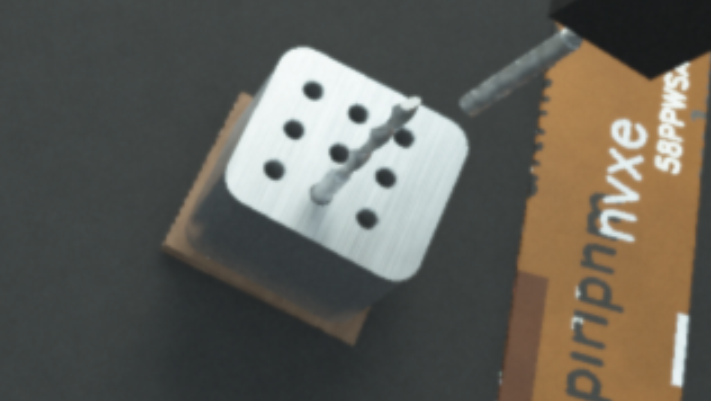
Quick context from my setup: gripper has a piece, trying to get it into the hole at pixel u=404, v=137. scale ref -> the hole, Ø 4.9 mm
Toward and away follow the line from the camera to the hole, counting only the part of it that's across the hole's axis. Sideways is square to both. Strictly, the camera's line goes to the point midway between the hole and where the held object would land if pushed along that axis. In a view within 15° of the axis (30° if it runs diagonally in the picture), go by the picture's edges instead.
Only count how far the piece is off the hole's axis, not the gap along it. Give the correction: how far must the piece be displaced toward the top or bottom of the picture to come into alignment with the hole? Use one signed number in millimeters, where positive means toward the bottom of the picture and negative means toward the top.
-4.5 mm
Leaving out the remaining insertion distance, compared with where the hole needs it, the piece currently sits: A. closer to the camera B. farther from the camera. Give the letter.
A
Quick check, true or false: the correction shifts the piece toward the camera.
False
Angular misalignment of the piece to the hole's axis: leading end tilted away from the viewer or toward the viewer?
toward
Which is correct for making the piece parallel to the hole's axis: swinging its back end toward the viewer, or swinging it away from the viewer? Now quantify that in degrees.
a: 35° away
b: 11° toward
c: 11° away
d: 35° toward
b
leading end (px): x=467, y=106
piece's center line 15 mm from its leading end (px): x=519, y=73
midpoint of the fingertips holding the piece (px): x=605, y=18
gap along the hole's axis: 38.0 mm
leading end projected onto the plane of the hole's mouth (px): x=392, y=176
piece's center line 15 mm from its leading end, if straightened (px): x=503, y=74
